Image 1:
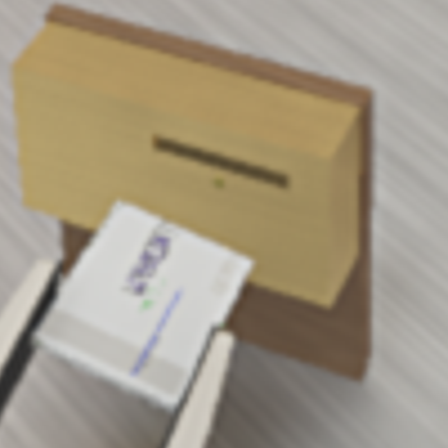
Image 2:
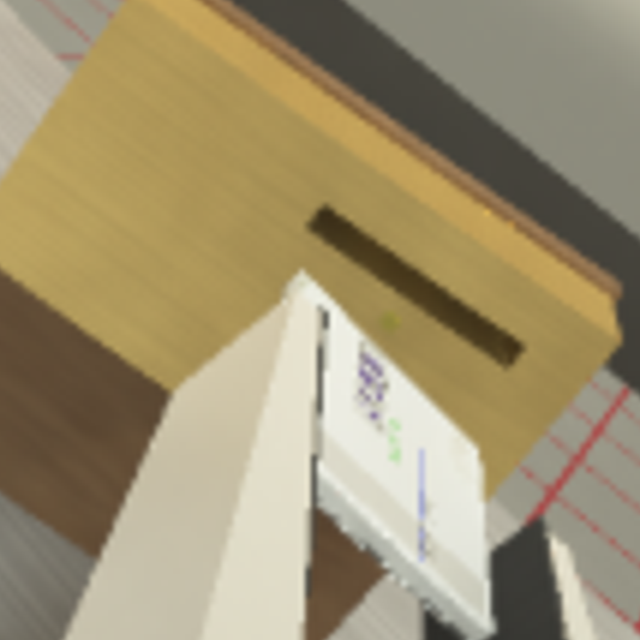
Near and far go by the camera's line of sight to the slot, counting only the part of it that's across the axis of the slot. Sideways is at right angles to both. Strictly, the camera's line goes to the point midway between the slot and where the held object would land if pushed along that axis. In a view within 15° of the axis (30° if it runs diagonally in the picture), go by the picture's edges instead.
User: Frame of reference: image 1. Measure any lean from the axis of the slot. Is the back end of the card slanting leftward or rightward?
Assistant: It slants rightward.
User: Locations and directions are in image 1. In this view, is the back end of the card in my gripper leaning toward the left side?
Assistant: No
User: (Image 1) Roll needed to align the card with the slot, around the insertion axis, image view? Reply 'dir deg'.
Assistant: ccw 12
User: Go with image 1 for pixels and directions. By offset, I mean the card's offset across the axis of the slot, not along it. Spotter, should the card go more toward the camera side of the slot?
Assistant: Yes
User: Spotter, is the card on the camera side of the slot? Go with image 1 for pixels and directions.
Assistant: No
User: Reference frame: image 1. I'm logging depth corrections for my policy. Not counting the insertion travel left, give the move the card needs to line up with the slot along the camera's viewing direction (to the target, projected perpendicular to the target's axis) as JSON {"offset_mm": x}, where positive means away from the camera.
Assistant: {"offset_mm": -4}
